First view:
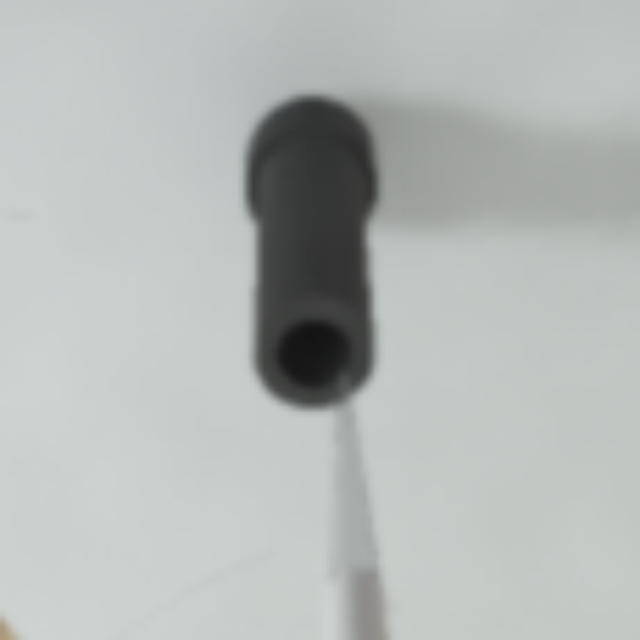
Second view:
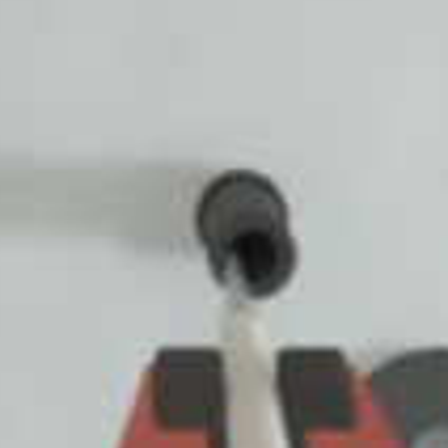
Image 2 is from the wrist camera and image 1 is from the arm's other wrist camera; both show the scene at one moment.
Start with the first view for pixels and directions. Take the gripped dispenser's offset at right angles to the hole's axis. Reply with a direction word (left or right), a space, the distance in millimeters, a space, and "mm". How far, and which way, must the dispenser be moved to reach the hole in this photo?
left 3.4 mm

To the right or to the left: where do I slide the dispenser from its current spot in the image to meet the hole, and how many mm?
To the left, 3.4 mm

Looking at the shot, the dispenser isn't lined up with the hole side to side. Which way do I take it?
Left

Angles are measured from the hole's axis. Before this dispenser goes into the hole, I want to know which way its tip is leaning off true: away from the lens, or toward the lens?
Away from the lens
